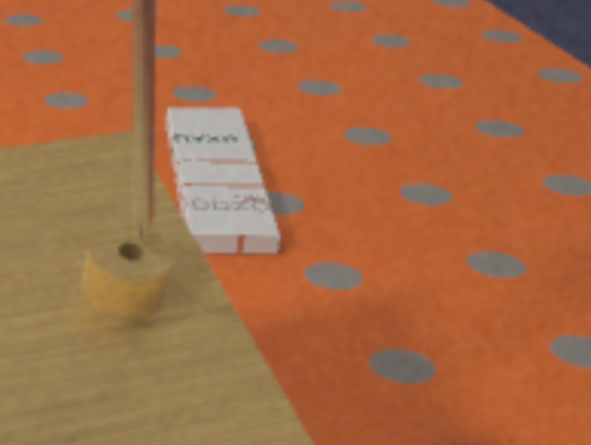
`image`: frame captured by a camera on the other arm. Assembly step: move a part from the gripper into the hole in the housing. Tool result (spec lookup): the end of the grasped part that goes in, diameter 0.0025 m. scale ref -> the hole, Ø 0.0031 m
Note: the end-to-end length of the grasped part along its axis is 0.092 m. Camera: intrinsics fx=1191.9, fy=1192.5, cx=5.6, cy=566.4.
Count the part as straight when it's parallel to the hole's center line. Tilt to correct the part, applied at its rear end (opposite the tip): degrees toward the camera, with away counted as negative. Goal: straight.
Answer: 9.2°
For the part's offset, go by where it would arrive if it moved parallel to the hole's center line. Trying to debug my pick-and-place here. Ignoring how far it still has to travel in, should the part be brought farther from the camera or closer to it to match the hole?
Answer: Closer
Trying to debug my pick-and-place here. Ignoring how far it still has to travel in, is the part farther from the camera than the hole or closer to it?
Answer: Farther
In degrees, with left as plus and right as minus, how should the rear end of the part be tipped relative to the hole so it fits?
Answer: -12.9°
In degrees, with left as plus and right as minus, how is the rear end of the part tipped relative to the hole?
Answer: +12.9°
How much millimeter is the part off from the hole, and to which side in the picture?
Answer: 1.2 mm to the right
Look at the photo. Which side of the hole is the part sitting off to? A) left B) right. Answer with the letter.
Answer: B
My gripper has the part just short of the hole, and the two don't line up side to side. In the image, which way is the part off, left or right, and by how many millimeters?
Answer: Right, 1.2 mm
